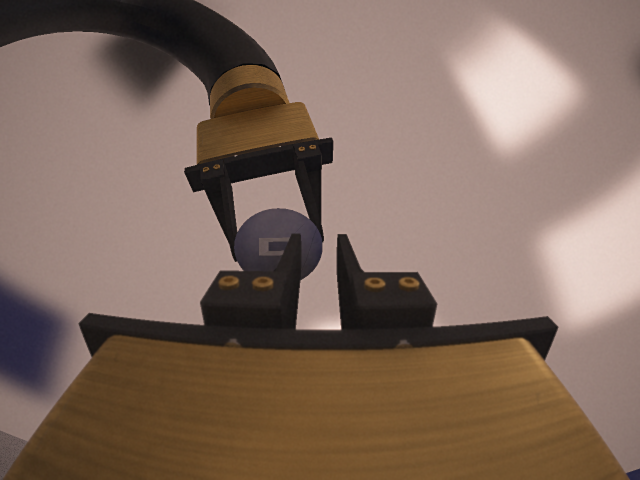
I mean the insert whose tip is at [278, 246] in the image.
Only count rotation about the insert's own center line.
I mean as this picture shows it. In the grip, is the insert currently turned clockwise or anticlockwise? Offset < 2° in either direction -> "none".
Clockwise
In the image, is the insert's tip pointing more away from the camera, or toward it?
Toward
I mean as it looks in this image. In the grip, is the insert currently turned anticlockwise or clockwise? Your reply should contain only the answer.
Clockwise
